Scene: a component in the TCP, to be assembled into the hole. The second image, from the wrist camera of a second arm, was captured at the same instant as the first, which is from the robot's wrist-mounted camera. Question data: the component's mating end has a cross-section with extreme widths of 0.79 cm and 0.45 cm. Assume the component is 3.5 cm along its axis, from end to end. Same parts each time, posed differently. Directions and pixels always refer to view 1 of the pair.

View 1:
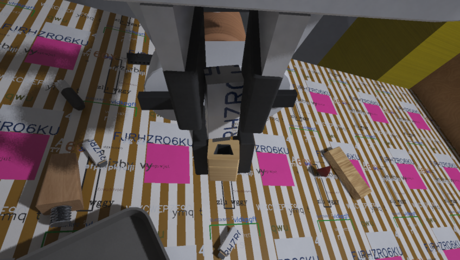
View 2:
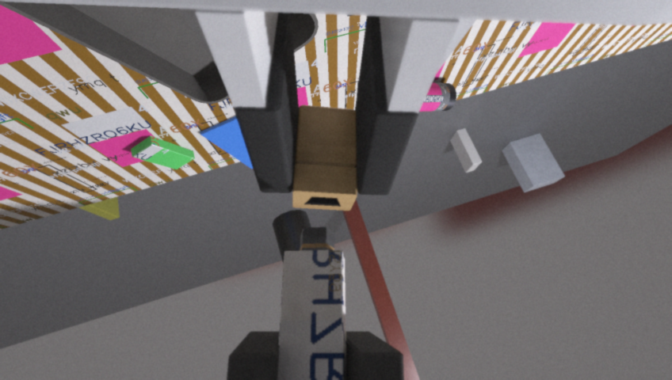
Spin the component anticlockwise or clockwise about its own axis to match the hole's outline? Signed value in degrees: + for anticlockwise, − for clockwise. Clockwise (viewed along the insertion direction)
-12
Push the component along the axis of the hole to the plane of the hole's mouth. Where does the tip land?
(220, 146)

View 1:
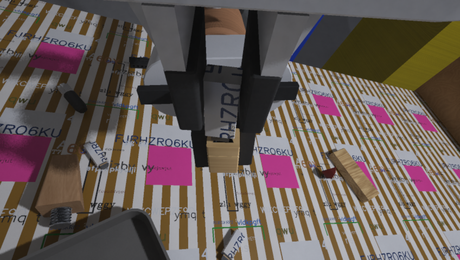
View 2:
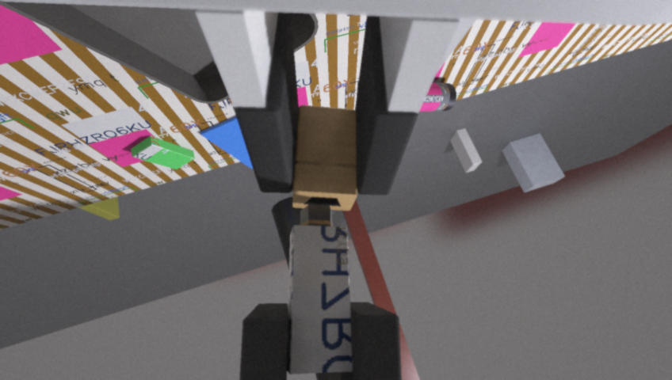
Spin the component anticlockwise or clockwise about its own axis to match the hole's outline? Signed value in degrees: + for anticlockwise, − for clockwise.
5
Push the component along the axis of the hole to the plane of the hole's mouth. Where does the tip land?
(220, 139)

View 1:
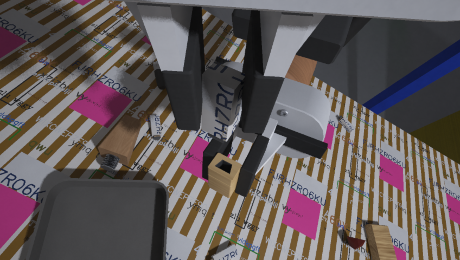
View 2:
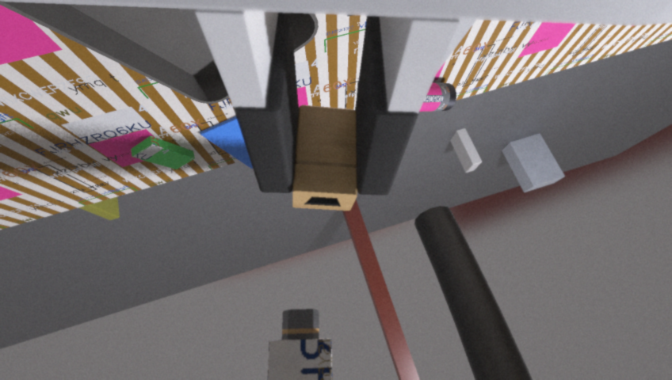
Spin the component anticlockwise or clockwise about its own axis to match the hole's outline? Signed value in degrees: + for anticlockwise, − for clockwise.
-1
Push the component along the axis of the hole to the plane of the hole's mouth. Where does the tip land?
(217, 164)

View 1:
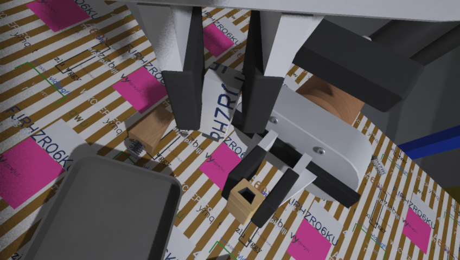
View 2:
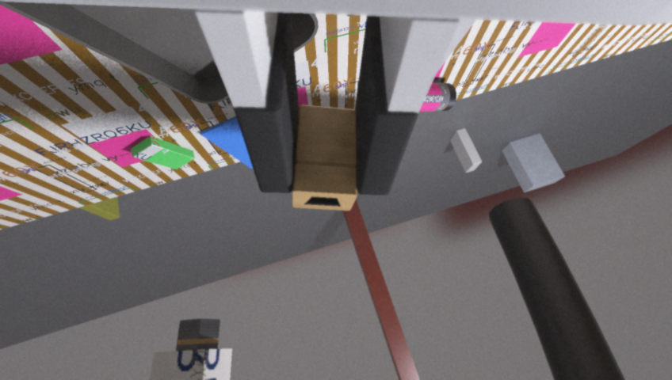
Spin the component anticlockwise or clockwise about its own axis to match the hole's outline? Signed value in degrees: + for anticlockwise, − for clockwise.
-26
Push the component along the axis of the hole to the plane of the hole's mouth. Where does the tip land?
(208, 165)

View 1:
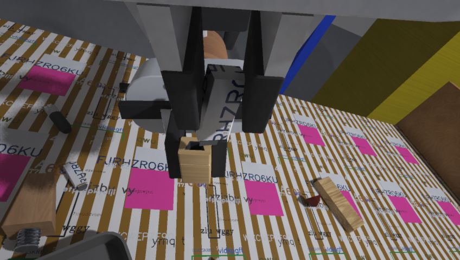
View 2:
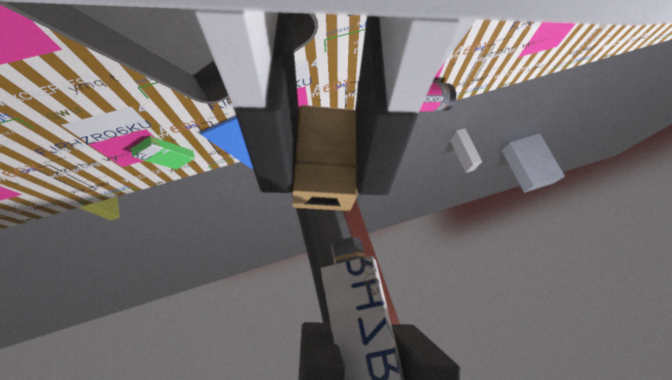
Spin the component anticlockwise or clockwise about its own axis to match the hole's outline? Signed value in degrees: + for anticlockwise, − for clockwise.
-20
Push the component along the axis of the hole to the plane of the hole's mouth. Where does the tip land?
(206, 153)

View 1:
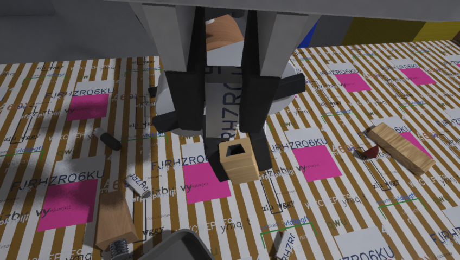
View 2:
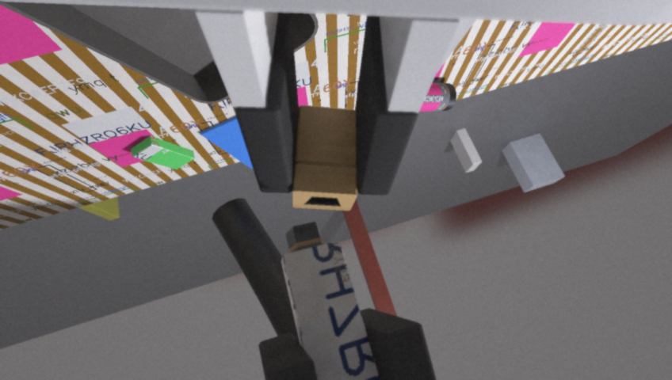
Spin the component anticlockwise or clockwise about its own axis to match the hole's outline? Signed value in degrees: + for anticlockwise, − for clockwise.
3
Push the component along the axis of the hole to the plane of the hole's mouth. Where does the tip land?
(224, 146)
